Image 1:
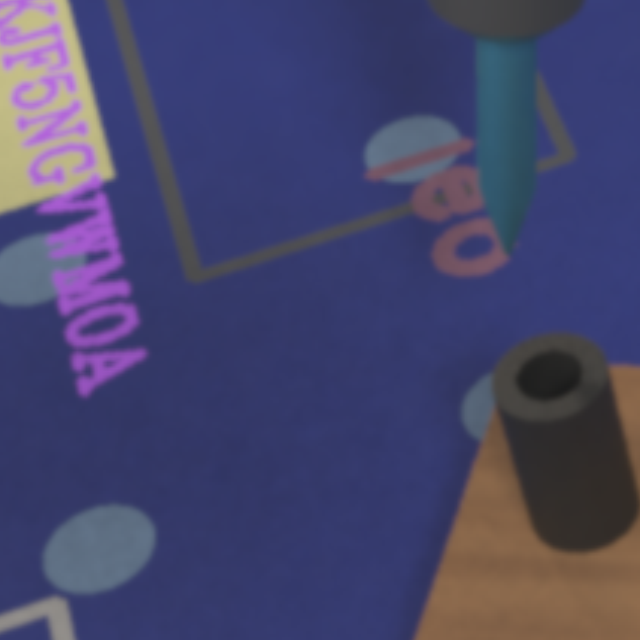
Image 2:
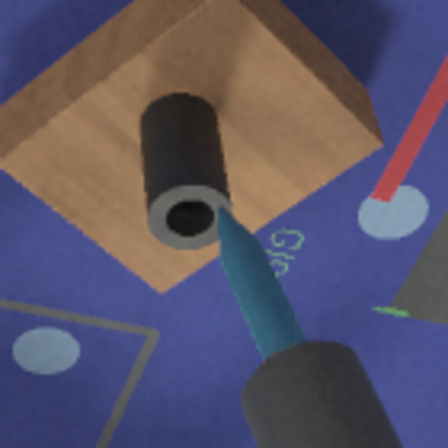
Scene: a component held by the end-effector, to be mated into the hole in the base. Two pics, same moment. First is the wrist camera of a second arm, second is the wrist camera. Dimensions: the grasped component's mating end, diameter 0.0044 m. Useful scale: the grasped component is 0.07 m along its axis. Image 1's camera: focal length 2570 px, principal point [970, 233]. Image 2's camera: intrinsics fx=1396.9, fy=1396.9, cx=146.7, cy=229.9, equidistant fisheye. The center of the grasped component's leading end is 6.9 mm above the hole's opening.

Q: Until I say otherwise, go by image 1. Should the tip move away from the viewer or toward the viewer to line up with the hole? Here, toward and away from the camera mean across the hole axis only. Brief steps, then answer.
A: Image 1: tip at [507, 253], hole at [549, 375]
Image 2: tip at [220, 209], hole at [190, 218]
Let g be the gap along the axis, d the offset away from image 1's camera, and s the offset to the right in image 1
s ≈ -0.7 mm
In image 1 it looks 10.2 mm out along the axis: 0.69 g + 0.73 d = 10.2
In image 2 it looks -0.6 mm out along the axis: 0.66 g - 0.65 d + 0.38 s = -0.6
Solving: g = 6.9 mm, d = 7.5 mm
So: Toward
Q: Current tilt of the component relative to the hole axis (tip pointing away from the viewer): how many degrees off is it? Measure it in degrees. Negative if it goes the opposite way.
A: -4
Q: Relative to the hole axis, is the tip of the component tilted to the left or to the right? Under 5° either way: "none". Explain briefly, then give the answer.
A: Tip at [507, 253]
20 mm back along its center line: [506, 44]
If it were straight, that would be at [456, 63]
The difference has a component of 53.9 px to the right
At about 13.73 px/mm, that's 53.9 / 13.73 = 3.9 mm
Its back end leans asin(3.9 / 20) = 11° that way, so its tip points to the left
So: Left
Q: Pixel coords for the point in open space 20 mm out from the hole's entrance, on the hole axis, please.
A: [501, 194]
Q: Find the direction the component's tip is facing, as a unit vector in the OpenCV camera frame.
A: [-0.11, 0.78, 0.62]
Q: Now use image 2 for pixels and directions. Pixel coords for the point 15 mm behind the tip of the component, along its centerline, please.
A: [267, 311]
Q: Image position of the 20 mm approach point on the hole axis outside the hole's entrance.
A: [206, 351]
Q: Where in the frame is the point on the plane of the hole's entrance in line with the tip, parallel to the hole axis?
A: [214, 166]
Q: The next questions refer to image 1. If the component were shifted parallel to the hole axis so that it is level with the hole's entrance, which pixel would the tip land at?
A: [523, 312]
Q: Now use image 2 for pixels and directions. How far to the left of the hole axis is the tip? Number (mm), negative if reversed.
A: -3.3
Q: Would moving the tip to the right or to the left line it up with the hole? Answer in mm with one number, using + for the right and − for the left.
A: -3.3
